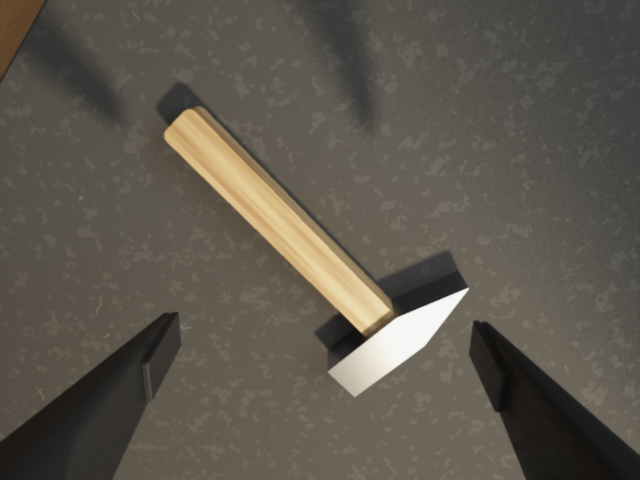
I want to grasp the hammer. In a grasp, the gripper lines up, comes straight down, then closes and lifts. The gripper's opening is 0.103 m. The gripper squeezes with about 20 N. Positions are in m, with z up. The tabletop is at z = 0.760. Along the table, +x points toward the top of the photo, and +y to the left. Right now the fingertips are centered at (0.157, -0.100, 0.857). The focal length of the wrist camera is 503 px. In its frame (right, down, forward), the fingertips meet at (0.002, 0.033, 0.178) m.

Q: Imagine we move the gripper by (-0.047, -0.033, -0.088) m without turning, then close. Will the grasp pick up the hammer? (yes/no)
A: yes

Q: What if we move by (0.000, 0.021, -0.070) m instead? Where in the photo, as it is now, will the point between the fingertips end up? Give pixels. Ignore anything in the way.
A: (284, 257)

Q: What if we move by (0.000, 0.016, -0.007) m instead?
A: (283, 322)

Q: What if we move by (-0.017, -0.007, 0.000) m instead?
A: (342, 374)

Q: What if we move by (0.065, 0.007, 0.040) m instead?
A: (292, 178)
